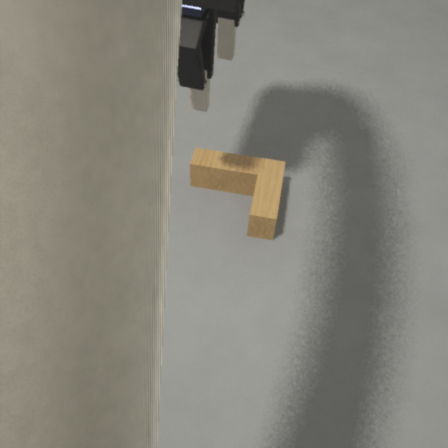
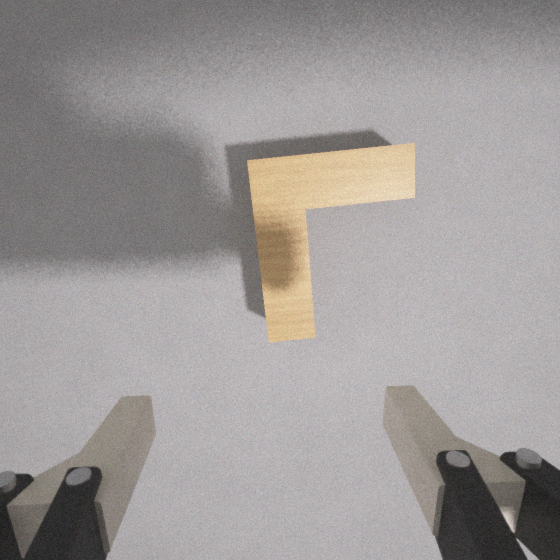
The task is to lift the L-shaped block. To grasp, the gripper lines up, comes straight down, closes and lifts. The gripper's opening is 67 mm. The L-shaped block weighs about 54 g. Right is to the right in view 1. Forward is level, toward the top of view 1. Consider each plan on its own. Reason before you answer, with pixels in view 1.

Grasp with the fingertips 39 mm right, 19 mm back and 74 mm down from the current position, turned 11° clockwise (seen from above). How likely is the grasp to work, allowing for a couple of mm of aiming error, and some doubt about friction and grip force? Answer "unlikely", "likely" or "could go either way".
Open fingertips: [237, 187] and [267, 142]
Their height above the table: 31 mm
Way in: clear.
Between the pads: nothing. They close 2 mm short of it.
Answer: unlikely

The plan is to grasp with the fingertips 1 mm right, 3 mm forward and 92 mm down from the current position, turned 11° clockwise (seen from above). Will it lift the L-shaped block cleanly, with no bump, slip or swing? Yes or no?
Open fingertips: [195, 183] and [227, 141]
Their height above the table: 12 mm
Way in: clear.
The fingers overlap it by 17 mm from their tips.
Width at the pads: 23 mm
Once gripped, the pads press on it head-on.
Weight: about 54 g
Center of mass: [246, 185], 44 mm horizontally from the middle of where it's gripped
The pads can hold that.
Answer: Yes

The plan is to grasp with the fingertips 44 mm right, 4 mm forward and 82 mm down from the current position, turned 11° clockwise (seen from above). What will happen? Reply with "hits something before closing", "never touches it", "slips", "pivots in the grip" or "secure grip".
Open fingertips: [242, 176] and [270, 134]
Their height above the table: 23 mm
Way in: a finger hits the L-shaped block at [236, 169].
Answer: hits something before closing

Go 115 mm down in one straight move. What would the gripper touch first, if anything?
Path of the gripper's tip: [213, 80] to [210, 180]
Height above the table: 105 mm to -10 mm
After 106 mm, a finger hits the table at [226, 152].
Answer: The table

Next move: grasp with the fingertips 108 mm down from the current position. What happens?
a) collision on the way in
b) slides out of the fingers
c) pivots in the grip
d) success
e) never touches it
Open fingertips: [200, 198] and [220, 153]
Their height above the table: -3 mm
Way in: a finger hits the table at [226, 152].
Answer: a
